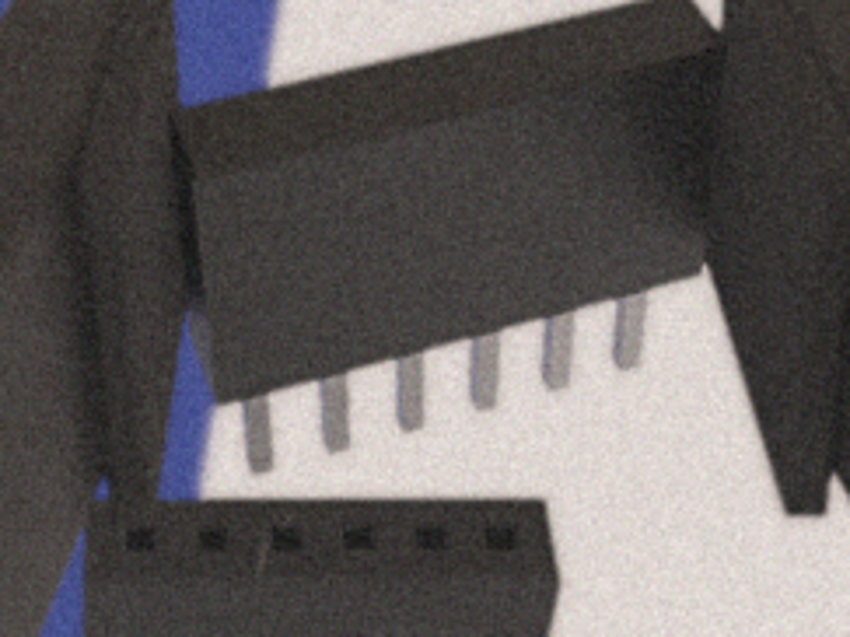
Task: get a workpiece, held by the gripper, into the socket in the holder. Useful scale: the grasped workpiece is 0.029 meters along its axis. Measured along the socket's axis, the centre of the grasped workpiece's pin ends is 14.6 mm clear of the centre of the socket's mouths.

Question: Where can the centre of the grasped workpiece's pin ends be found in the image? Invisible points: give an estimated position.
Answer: (447,412)

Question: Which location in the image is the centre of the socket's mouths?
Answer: (322,536)

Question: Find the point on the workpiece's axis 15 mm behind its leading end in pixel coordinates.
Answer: (449,250)

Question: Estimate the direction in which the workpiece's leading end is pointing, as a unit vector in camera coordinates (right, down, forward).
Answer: [0.02, 0.74, 0.68]

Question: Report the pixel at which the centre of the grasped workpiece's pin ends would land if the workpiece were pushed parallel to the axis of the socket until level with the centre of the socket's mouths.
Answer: (425,556)

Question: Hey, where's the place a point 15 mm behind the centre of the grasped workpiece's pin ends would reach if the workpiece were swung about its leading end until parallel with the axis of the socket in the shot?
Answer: (472,241)

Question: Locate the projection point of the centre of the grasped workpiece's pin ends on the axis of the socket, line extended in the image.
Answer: (335,391)

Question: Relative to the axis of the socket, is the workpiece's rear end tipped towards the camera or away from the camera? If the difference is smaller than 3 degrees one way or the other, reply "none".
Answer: towards

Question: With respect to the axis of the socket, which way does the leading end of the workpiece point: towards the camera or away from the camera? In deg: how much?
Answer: 4 degrees away

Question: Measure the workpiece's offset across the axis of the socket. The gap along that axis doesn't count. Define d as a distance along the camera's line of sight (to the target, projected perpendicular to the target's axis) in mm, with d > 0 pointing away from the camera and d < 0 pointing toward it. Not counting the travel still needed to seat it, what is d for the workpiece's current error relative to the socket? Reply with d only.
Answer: -0.6

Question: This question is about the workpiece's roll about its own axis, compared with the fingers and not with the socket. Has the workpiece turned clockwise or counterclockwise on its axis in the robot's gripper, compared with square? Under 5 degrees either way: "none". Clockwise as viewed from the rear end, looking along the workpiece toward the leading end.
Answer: counterclockwise

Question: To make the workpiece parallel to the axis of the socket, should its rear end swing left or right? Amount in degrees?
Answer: 5 degrees right

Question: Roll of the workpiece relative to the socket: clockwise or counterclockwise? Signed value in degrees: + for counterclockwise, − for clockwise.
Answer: 15

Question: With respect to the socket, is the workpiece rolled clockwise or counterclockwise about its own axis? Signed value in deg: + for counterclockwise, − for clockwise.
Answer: 15
